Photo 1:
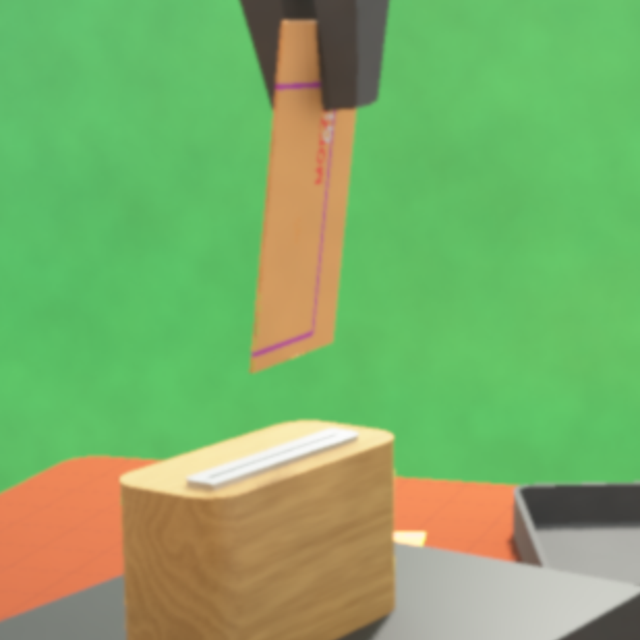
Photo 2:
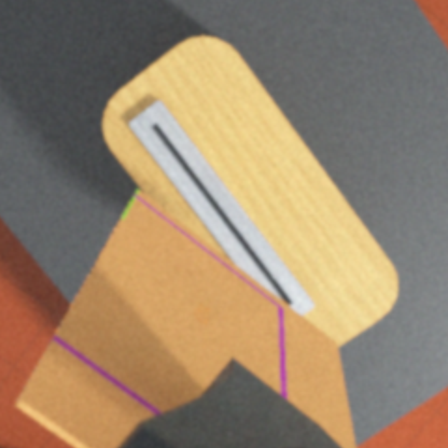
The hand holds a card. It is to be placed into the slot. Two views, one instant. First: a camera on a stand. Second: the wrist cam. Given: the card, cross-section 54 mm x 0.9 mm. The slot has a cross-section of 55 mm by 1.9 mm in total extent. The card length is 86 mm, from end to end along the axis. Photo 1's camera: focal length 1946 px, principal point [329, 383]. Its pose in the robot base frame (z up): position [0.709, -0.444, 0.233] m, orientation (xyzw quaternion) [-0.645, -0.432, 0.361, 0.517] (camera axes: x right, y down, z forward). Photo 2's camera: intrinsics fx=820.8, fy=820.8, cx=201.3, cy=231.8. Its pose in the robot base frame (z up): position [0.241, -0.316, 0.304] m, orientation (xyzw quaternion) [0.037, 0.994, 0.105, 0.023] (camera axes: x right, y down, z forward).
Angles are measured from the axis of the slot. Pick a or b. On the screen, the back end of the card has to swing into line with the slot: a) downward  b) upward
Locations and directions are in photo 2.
b
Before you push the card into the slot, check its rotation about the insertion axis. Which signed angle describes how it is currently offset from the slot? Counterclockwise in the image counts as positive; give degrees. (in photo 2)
+14°
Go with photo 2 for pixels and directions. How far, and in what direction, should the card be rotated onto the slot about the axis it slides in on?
14 degrees clockwise
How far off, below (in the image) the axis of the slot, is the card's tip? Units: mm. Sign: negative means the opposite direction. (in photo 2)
6.3
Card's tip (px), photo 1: [293, 357]
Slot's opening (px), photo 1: [275, 454]
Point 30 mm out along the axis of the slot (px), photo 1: [272, 341]
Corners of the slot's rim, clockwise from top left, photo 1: [207, 476], [333, 433], [339, 434], [212, 477]
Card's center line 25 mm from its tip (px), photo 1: [302, 262]
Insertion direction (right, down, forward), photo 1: [0.02, 0.98, 0.21]
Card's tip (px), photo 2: [238, 268]
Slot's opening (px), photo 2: [223, 216]
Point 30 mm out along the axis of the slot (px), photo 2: [221, 245]
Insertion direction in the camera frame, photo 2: [0.04, -0.21, 0.98]
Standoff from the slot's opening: 24.8 mm
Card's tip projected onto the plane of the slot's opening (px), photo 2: [237, 242]
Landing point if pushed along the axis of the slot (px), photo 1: [295, 449]
